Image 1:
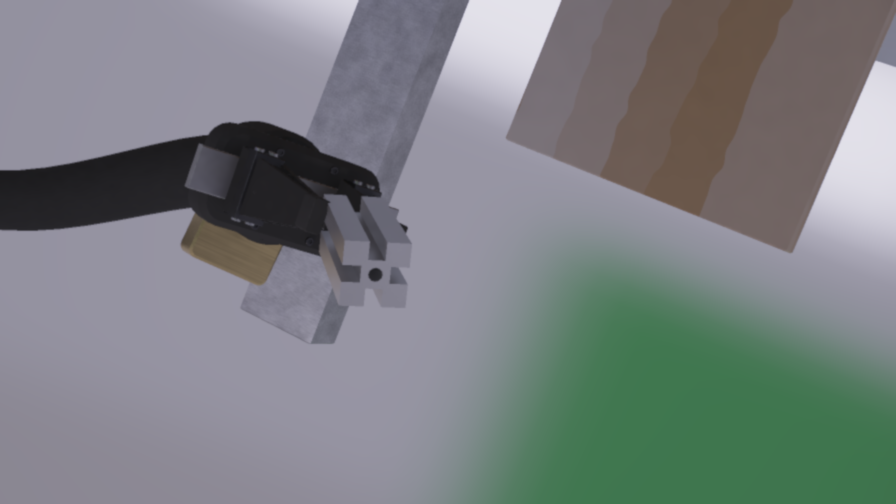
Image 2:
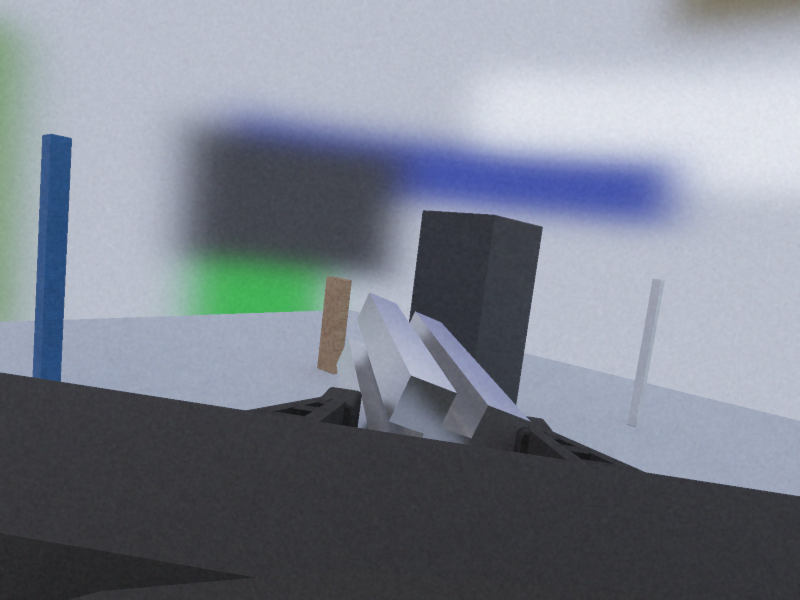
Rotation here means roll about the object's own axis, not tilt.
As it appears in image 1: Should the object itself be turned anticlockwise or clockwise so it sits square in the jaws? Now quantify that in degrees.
18° clockwise
